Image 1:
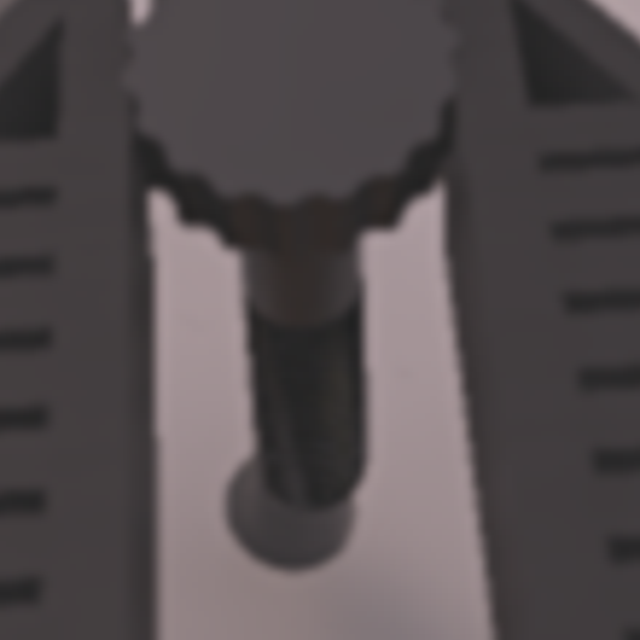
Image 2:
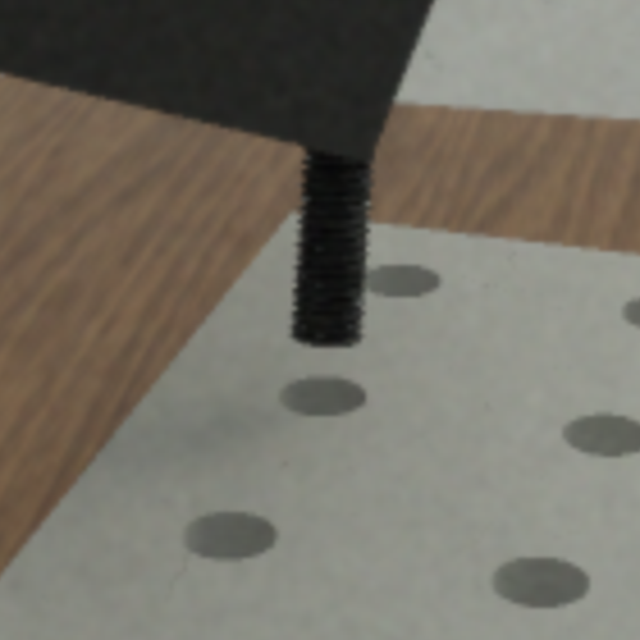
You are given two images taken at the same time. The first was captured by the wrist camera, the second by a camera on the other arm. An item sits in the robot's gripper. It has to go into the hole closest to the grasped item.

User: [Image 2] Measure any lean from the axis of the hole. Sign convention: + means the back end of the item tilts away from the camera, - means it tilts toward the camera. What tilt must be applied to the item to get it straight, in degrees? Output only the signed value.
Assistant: -10

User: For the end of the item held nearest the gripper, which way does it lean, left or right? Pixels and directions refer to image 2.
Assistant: right

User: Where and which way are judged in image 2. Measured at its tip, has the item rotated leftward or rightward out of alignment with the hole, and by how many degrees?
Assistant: Leftward, 3°

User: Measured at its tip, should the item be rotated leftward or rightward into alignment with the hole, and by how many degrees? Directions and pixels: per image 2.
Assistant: Rightward, 3°
